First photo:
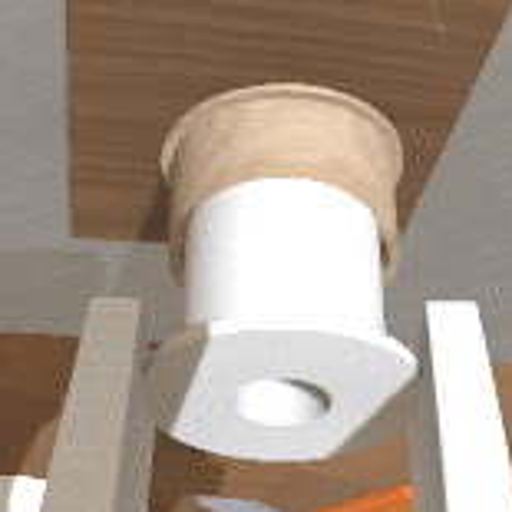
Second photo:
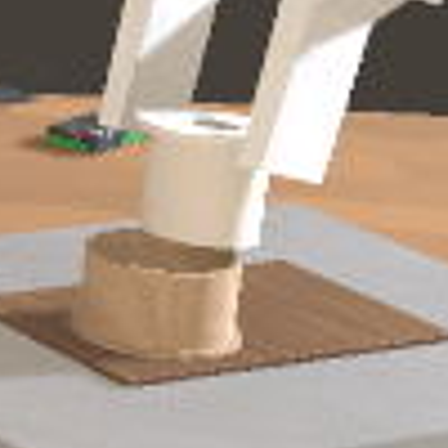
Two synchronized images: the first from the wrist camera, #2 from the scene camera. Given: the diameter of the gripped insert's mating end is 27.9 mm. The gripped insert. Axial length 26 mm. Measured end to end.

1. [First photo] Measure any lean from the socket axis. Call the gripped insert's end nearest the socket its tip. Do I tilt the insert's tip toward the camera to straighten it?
Yes.
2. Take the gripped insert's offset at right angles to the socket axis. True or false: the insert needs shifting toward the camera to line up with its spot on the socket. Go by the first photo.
False
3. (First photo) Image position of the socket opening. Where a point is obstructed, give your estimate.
(283, 264)
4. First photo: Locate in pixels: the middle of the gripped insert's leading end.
(282, 239)
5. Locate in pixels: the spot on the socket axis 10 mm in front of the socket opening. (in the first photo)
(284, 321)
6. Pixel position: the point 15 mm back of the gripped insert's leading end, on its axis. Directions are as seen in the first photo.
(282, 328)
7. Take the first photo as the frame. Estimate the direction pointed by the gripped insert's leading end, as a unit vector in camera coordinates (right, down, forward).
[0.03, -0.85, 0.53]
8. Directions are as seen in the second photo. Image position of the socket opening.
(163, 251)
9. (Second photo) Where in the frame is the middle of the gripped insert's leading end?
(197, 233)
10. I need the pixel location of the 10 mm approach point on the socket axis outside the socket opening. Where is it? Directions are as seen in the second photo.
(168, 210)
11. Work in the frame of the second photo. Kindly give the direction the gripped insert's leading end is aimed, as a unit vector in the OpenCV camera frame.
[-0.11, 0.98, 0.18]
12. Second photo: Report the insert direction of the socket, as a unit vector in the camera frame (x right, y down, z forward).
[-0.06, 0.97, 0.24]
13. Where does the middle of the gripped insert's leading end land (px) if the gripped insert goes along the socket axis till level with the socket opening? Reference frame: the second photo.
(196, 244)
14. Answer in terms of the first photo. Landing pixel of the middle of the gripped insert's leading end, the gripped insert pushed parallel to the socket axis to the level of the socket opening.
(282, 223)
